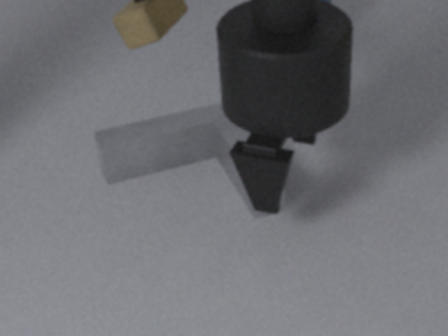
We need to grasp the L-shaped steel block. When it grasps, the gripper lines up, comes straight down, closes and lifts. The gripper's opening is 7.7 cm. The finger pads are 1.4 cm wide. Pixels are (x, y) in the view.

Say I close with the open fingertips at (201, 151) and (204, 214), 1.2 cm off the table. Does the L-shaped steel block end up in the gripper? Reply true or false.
false
